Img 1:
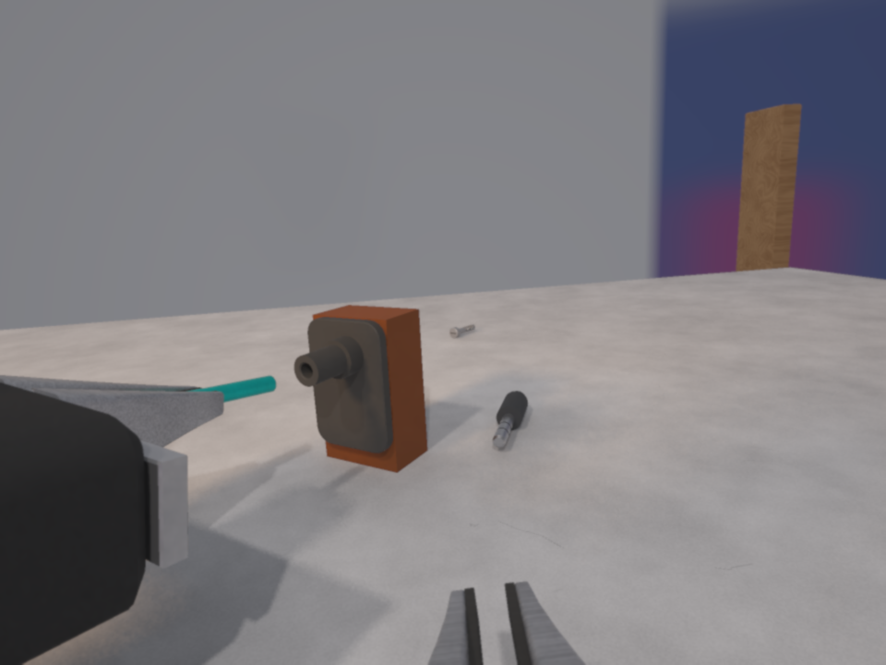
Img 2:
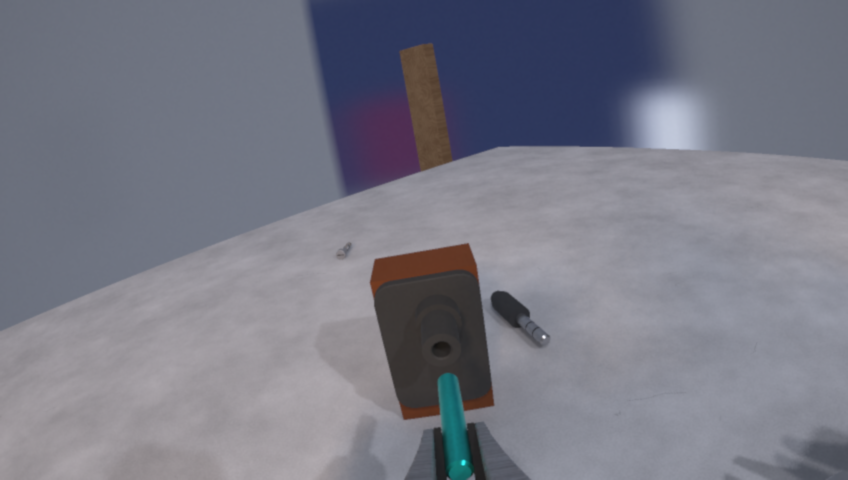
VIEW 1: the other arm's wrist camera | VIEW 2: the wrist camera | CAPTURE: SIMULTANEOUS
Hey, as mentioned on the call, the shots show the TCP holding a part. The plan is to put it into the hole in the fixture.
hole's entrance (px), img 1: (305, 371)
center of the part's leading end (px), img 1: (271, 383)
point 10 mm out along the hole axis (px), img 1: (287, 378)
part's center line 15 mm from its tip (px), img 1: (239, 390)
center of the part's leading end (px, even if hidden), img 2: (447, 381)
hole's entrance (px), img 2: (441, 350)
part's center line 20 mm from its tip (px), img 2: (452, 417)
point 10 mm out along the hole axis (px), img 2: (443, 367)
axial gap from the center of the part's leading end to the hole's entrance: 19 mm
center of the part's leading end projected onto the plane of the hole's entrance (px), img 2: (443, 348)
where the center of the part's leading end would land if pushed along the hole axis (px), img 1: (307, 369)
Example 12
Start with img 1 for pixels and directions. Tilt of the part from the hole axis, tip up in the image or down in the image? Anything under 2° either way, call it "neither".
down
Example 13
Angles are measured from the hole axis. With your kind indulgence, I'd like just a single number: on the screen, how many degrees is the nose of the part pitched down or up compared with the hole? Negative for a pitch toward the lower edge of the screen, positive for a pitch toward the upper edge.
-7°
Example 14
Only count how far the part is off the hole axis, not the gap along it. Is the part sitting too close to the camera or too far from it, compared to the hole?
Too close
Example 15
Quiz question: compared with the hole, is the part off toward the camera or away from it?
Toward it
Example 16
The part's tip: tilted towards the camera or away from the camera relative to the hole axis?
away
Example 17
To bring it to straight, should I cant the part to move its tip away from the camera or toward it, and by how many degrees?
Tip toward the camera, 3°
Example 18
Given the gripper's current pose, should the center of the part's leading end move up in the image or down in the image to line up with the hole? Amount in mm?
0 mm
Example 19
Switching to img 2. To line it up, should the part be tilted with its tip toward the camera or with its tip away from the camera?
Tilt it 8° with its tip toward the camera.
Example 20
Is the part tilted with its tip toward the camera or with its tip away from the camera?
It's tilted 8° with its tip away from the camera.
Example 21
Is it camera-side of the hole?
Yes.
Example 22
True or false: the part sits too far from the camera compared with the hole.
False
